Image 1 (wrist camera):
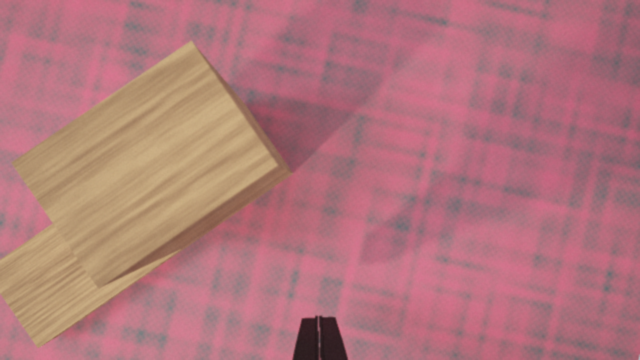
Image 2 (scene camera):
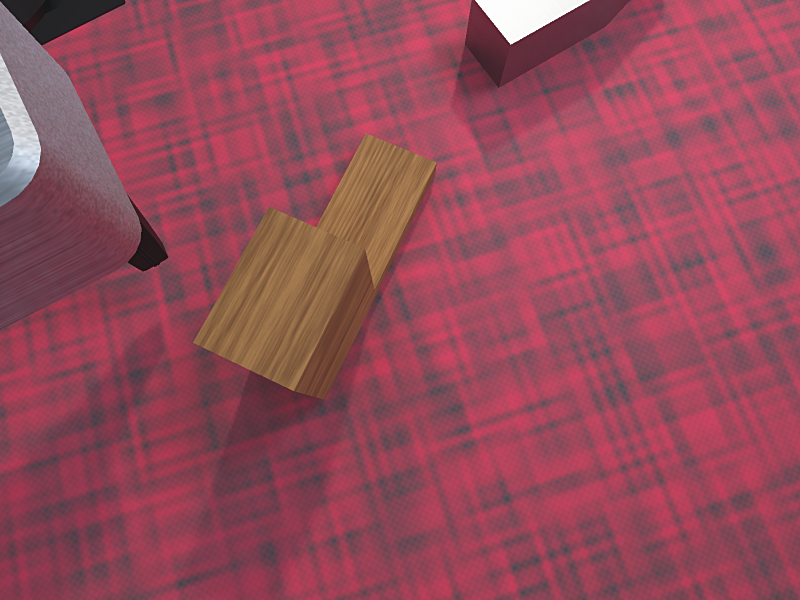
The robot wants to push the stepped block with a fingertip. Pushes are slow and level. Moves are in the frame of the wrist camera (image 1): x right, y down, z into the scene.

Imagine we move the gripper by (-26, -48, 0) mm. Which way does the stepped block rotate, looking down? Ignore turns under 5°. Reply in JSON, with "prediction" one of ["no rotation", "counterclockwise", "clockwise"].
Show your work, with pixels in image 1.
The push goes from (318, 325) to (235, 175).
In image 1, it goes mostly up.
The center of mass is at (171, 187).
The push's line passes right of the center of mass.
Pushing up, right of the center of mass, turns it counterclockwise.
Answer: {"prediction": "counterclockwise"}
